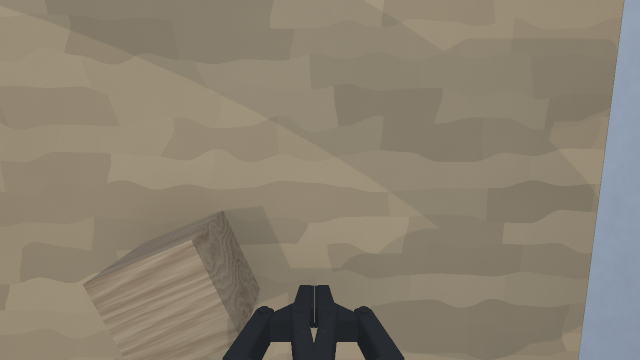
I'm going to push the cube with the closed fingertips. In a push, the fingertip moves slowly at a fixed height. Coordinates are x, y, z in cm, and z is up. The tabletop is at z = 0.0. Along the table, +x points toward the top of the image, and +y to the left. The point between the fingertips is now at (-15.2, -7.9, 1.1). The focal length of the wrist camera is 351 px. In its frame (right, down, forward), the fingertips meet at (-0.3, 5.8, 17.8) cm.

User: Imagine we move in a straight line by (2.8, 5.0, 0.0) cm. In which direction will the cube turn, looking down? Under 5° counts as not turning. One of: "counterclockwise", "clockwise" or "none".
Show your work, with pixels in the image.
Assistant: The push goes from (314, 294) to (211, 242).
In the image, it goes mostly left.
The center of mass is at (185, 287). Projected to the push's height, it's at (194, 275).
The push's line passes above the center of mass.
Pushing left, above the center of mass, turns it counterclockwise.
Answer: counterclockwise

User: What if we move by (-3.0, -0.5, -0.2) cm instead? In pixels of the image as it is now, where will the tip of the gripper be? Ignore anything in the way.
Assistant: (324, 346)

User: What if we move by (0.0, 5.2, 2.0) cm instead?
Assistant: (197, 316)

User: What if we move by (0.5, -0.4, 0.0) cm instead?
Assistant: (321, 285)
